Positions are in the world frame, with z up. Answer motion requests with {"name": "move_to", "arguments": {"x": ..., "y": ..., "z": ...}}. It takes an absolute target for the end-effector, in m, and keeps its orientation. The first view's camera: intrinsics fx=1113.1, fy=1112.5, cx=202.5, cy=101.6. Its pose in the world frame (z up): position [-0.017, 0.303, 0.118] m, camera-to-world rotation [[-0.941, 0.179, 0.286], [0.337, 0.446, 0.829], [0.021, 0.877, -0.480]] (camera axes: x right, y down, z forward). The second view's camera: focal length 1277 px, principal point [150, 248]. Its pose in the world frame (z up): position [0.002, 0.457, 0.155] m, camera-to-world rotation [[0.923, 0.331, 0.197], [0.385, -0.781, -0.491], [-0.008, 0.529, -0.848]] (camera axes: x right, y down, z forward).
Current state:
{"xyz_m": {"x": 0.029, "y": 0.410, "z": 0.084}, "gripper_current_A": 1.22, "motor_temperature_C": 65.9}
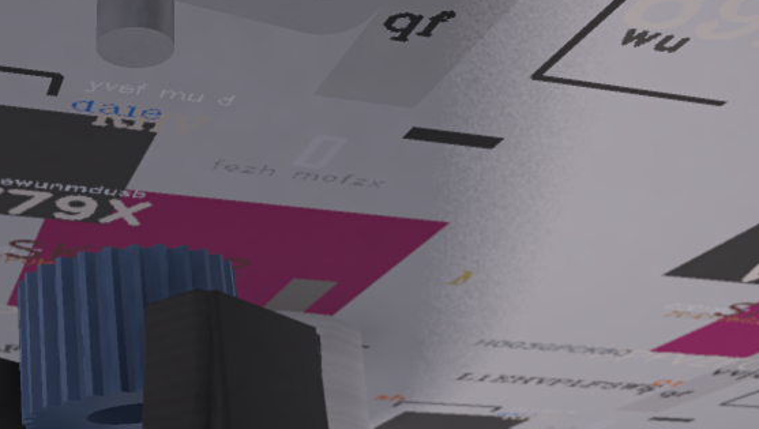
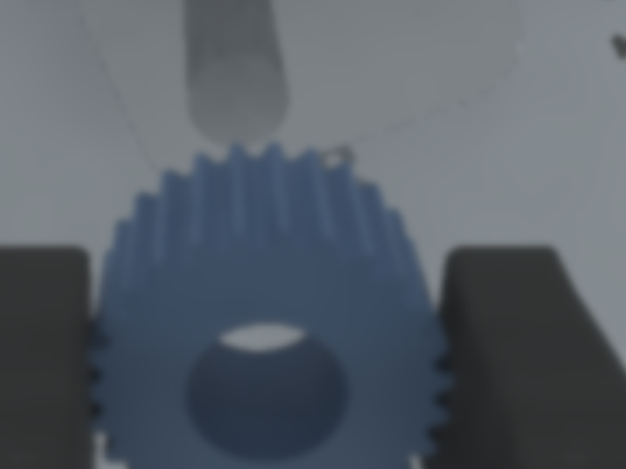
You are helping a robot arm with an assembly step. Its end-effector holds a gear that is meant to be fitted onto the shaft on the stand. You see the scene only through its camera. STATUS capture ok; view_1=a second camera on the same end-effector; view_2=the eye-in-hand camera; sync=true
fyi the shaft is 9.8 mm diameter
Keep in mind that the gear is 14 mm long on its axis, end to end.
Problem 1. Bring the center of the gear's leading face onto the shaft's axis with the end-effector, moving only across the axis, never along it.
{"name": "move_to", "arguments": {"x": 0.029, "y": 0.411, "z": 0.084}}

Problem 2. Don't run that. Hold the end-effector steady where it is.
{"name": "move_to", "arguments": {"x": 0.029, "y": 0.410, "z": 0.084}}

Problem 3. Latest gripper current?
1.22 A
